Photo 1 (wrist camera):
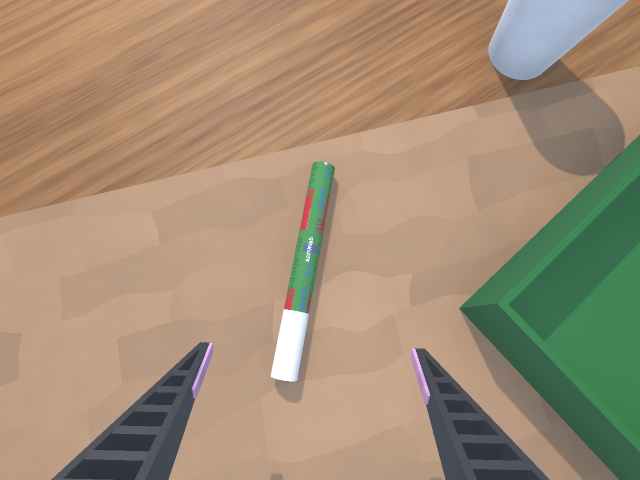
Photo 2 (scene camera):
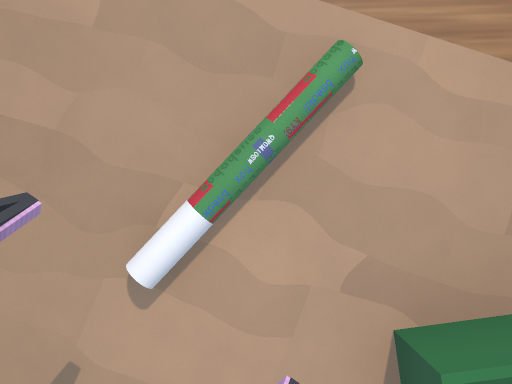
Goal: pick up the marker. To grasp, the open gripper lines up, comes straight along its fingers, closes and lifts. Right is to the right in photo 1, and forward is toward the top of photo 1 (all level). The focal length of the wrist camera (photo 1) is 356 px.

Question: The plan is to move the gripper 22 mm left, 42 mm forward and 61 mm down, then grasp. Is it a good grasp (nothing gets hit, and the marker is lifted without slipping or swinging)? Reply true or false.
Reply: false
